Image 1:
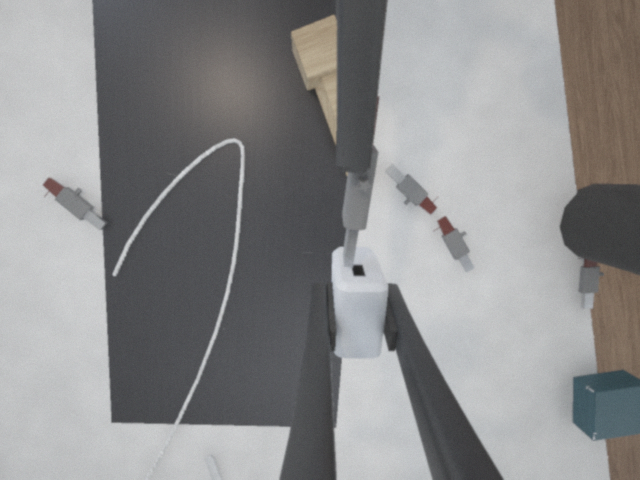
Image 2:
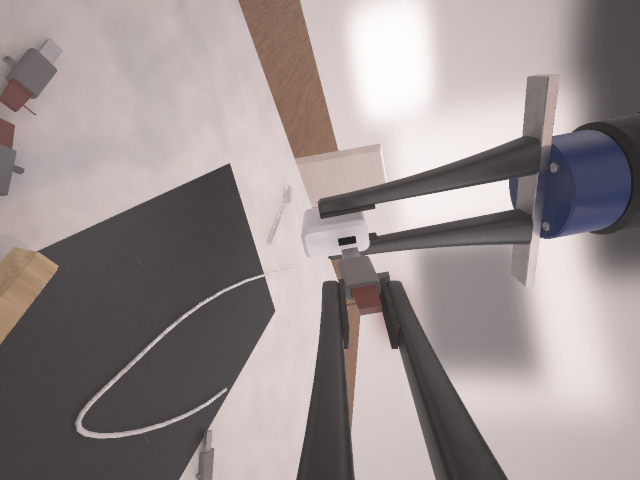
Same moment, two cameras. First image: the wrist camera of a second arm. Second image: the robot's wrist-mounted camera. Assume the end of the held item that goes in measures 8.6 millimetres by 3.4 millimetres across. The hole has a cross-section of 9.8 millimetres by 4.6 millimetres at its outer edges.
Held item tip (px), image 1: (347,261)
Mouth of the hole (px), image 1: (358,270)
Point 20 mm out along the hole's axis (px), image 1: (361,220)
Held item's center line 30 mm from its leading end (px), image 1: (359,184)
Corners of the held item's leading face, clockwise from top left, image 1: (342,255), (351,256), (352,267), (343,266)
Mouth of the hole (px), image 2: (347,240)
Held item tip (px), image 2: (349,251)
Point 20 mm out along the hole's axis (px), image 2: (350,259)
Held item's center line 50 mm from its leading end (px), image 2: (366,300)
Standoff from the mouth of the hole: 3.9 mm
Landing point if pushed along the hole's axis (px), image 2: (349,247)
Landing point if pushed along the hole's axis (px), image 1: (347,270)

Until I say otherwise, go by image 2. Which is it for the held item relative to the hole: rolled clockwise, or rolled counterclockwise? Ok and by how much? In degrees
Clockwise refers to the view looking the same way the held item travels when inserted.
Clockwise, 1°

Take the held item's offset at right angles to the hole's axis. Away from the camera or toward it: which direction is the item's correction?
Toward the camera.

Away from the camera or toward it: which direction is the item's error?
Away from the camera.

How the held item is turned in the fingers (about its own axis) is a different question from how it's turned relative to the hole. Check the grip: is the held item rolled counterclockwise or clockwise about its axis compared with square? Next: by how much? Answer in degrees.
Counterclockwise, 9°

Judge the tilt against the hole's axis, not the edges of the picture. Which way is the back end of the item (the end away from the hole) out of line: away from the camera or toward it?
Toward it

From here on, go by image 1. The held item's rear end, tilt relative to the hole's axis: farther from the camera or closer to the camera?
Closer
